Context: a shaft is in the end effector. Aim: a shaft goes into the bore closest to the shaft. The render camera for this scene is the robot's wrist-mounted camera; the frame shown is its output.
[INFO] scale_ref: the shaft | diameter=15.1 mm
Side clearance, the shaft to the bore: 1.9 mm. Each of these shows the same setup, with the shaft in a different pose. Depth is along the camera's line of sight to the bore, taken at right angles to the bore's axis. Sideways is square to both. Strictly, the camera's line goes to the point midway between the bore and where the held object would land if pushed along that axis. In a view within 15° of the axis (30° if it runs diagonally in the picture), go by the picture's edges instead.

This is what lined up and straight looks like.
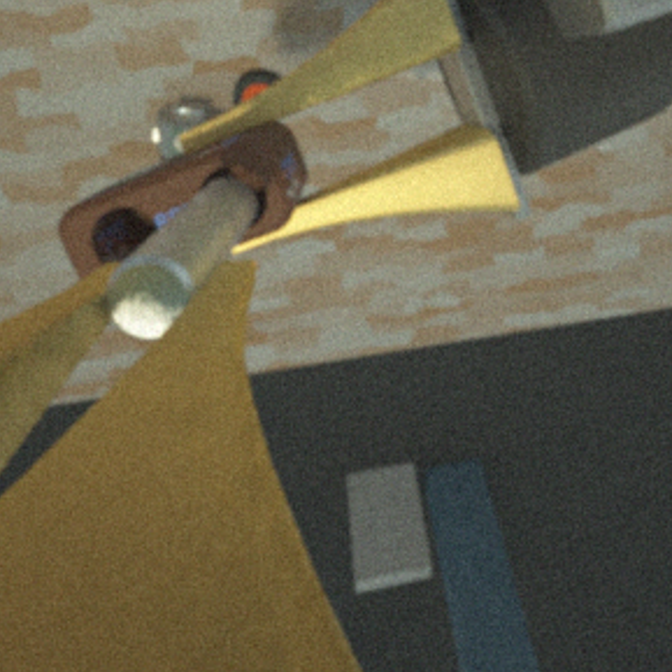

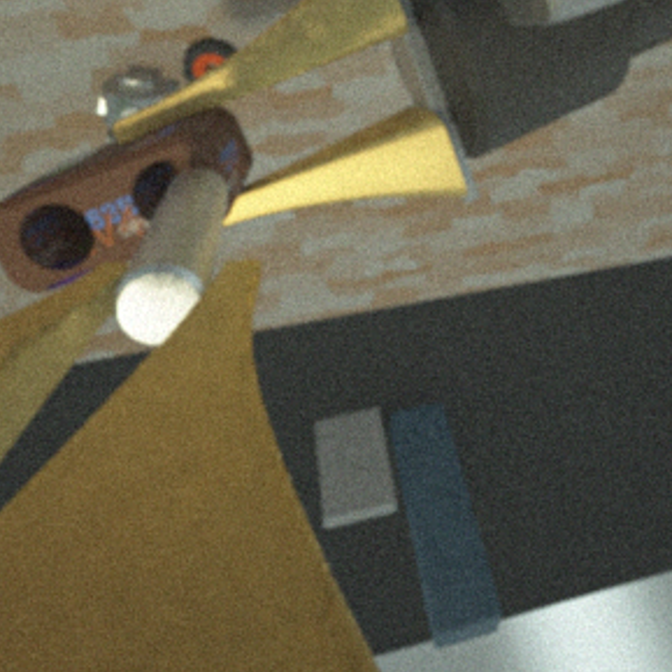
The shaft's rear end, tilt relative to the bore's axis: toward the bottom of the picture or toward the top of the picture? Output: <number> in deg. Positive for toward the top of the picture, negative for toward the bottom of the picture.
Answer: 0

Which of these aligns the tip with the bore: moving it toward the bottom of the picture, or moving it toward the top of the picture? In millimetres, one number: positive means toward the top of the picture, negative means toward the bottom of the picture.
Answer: 0
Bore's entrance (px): [168, 194]
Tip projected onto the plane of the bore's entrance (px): [200, 191]
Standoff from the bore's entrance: 2 mm

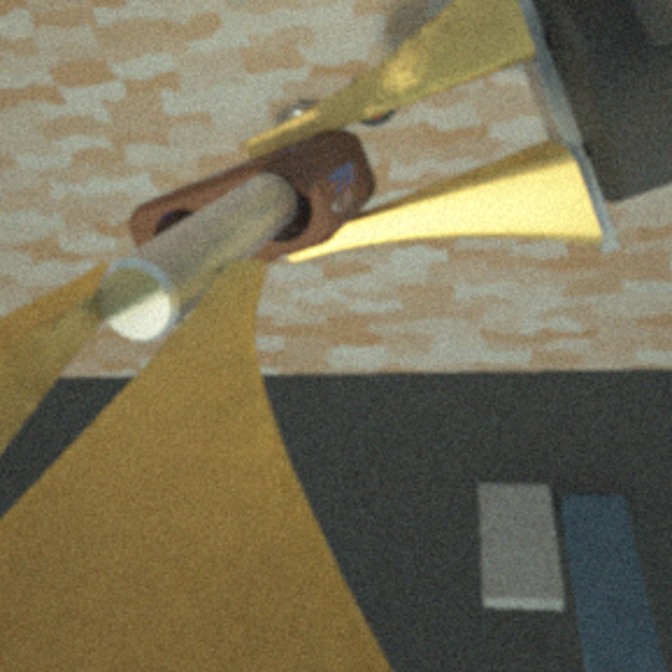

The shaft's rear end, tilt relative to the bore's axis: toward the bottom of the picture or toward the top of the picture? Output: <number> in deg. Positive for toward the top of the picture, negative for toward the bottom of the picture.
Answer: -2

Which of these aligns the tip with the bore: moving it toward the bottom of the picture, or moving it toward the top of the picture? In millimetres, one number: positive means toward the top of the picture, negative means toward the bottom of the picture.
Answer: -3
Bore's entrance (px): [279, 209]
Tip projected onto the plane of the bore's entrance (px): [276, 196]
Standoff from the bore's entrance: 3 mm

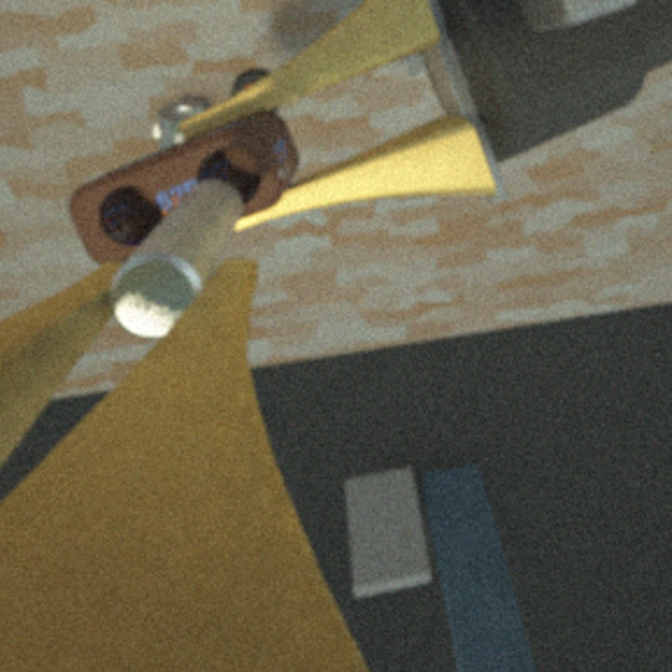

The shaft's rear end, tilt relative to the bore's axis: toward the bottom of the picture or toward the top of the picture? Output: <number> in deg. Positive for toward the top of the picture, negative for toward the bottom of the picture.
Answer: 0

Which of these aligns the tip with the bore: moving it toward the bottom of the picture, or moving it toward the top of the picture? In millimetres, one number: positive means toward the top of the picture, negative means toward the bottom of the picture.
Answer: 3
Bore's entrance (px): [228, 178]
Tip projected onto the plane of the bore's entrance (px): [231, 188]
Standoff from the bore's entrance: 20 mm

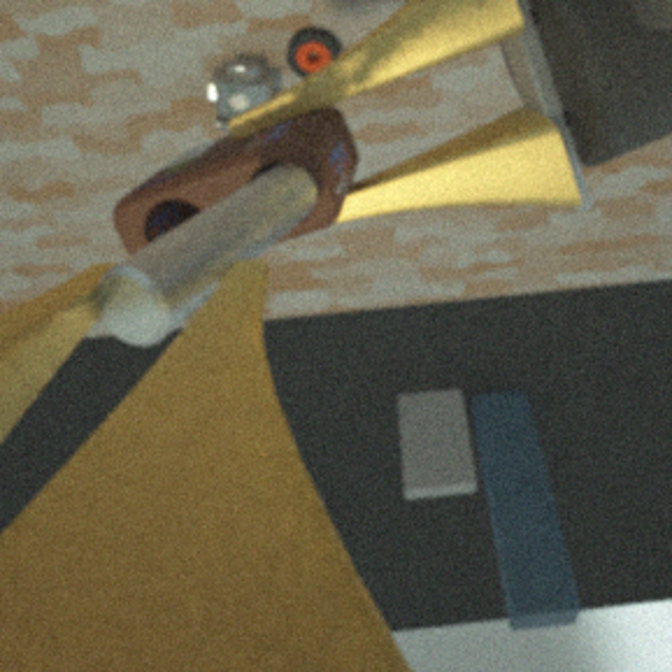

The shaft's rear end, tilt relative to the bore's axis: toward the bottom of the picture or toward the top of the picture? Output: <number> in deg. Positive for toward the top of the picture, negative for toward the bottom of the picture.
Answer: 0

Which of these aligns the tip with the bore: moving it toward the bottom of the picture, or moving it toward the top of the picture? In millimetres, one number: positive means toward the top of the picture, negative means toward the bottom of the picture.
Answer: -2
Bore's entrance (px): [281, 195]
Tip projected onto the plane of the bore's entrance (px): [294, 186]
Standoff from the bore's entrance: 3 mm

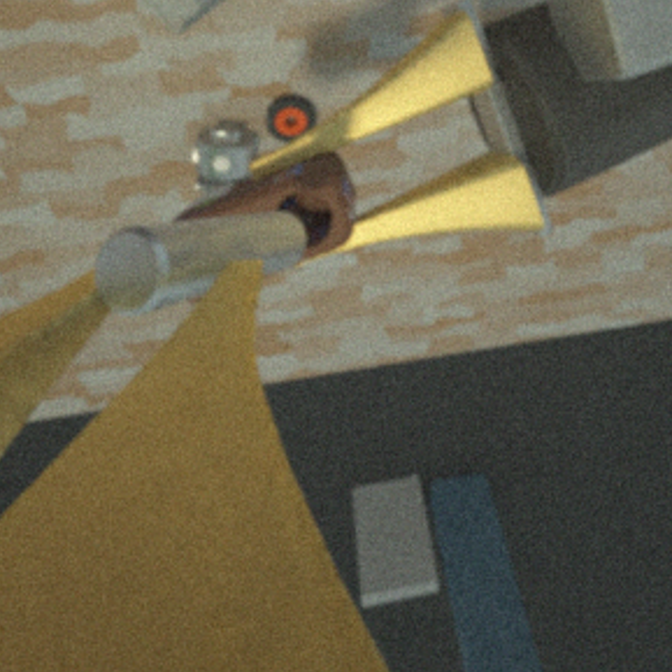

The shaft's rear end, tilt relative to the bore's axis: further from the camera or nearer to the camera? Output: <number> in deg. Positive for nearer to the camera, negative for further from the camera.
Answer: 5

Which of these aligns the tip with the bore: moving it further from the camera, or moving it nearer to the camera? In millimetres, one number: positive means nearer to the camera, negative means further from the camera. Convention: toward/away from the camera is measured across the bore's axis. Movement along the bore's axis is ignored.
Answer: -3
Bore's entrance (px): [303, 220]
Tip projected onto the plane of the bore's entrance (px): [295, 207]
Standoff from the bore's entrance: 32 mm

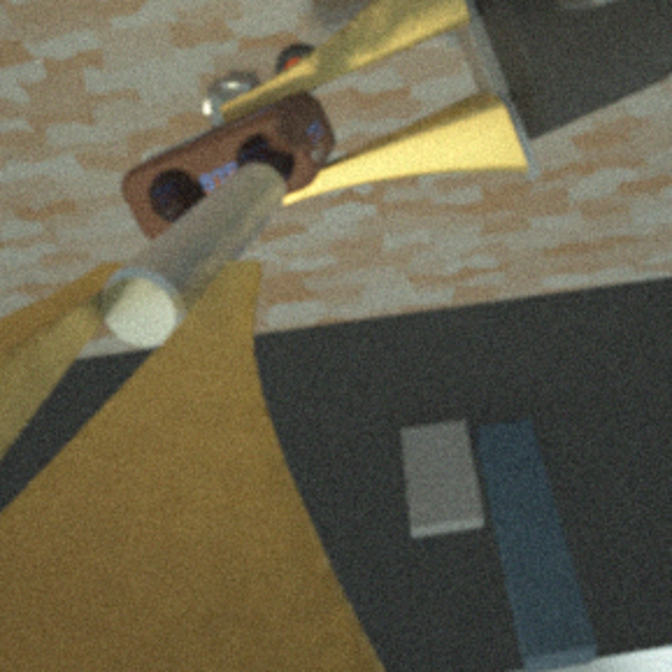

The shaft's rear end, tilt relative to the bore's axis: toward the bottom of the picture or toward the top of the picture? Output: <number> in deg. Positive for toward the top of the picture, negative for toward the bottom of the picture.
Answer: -3

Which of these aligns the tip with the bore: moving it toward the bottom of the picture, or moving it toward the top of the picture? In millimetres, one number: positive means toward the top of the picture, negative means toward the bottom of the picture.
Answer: 0
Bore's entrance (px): [265, 161]
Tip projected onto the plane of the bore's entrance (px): [284, 160]
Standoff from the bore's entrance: 30 mm

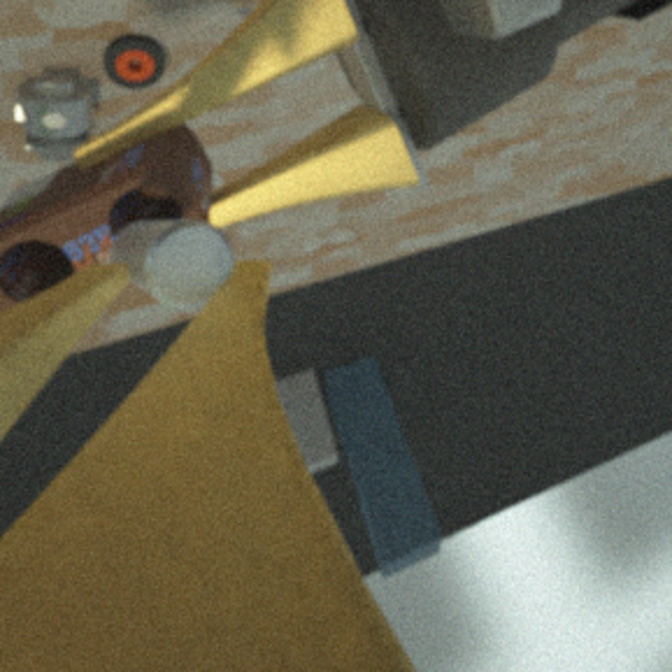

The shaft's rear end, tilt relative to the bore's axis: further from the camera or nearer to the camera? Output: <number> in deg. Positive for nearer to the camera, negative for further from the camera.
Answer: 27

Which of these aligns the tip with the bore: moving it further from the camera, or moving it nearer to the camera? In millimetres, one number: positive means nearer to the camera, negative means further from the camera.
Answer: 3
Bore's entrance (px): [146, 219]
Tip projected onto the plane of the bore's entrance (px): [148, 229]
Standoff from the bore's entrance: 12 mm
